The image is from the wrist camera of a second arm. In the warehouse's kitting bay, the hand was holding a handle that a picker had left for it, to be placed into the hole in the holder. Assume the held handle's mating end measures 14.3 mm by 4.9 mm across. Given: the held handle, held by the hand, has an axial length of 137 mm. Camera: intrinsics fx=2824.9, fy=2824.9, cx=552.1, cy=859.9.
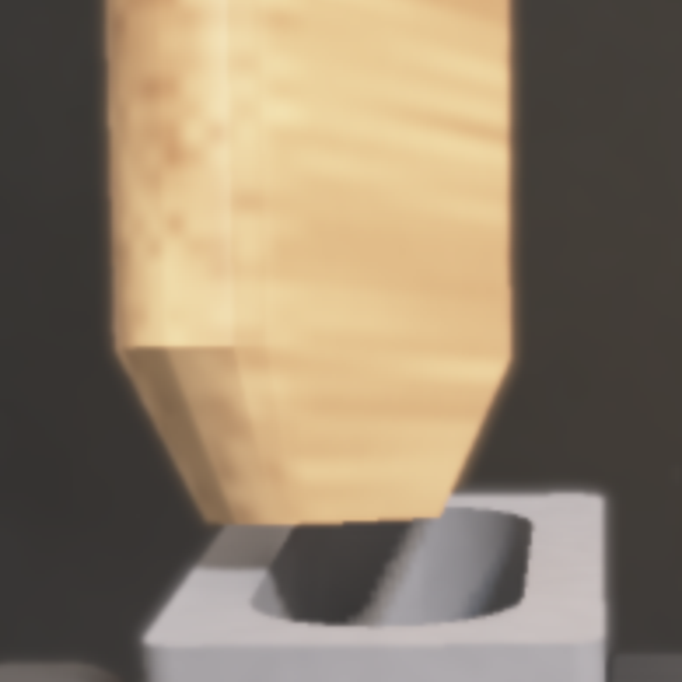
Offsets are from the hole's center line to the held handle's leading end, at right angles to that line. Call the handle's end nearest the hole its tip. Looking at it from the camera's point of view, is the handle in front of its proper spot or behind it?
behind
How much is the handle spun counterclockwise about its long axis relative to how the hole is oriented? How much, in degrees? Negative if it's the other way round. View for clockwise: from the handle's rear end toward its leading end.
-24
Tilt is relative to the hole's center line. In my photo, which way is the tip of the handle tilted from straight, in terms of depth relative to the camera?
Toward the camera
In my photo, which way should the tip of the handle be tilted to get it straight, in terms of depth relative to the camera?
Away from the camera
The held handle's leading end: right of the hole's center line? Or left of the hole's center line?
Left
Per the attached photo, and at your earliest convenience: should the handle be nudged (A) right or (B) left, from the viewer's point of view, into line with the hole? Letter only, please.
A
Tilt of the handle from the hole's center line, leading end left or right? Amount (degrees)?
Left, 1 degree
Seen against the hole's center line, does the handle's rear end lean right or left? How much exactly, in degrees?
Right, 1 degree
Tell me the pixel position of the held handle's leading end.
(328, 519)
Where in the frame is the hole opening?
(401, 559)
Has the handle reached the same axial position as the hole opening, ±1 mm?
Yes
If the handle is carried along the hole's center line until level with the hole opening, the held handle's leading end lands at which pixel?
(329, 549)
